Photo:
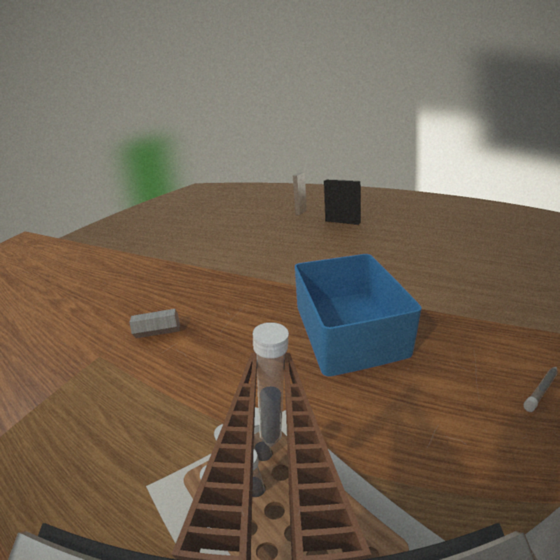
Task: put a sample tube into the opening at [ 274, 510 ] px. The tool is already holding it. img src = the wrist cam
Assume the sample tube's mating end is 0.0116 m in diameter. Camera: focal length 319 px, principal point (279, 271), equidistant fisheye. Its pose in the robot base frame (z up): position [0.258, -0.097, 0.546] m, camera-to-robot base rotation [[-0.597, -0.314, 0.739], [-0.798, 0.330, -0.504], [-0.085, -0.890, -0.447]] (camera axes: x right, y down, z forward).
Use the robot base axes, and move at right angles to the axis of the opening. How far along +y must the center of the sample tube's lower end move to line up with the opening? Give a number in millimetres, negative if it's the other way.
16.2
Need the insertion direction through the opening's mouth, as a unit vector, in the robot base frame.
[0.00, 0.00, -1.00]
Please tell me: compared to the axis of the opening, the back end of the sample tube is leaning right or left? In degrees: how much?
6° right
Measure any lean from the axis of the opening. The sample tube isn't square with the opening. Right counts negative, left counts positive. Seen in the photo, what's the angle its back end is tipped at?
-6°
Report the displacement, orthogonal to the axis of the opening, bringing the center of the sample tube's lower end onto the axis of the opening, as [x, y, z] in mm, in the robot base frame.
[-18.5, 16.2, 0.0]
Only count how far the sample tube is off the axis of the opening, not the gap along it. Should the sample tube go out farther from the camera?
No
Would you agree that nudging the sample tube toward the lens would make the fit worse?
No
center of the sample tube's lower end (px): (270, 444)
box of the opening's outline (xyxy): [264, 501, 284, 519]
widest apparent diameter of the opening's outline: 21 px
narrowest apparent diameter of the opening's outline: 18 px
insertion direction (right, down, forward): [0.09, 0.89, 0.45]
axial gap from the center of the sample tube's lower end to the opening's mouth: 43.6 mm
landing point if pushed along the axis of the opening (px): (277, 477)
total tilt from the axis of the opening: 6°
